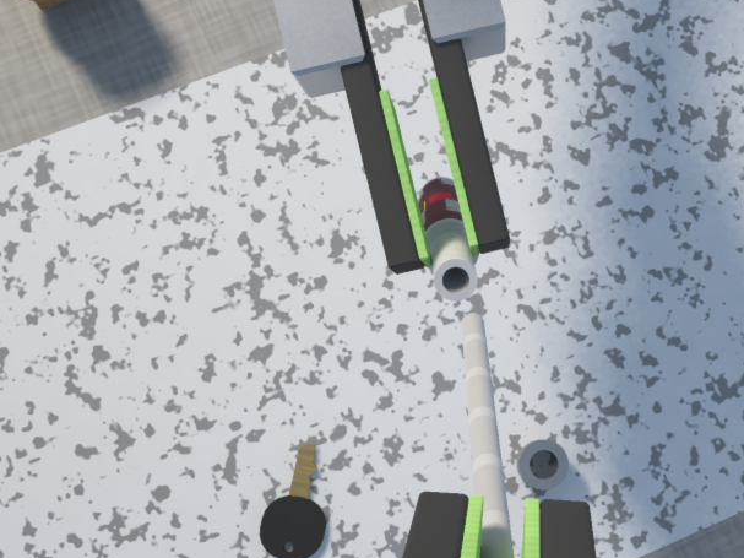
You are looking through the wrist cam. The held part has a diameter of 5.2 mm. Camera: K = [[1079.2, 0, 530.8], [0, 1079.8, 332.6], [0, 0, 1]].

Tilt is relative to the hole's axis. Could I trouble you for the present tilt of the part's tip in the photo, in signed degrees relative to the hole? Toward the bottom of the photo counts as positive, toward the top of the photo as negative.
-6°
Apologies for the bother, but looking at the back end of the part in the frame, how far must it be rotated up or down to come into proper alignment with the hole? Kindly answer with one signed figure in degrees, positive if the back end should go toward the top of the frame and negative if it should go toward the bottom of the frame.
+6°
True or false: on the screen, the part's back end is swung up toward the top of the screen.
False
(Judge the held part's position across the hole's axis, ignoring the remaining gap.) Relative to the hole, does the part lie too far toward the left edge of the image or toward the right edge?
It lies too far toward the right edge.
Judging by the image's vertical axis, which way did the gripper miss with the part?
Down
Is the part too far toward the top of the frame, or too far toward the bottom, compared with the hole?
Too far toward the bottom
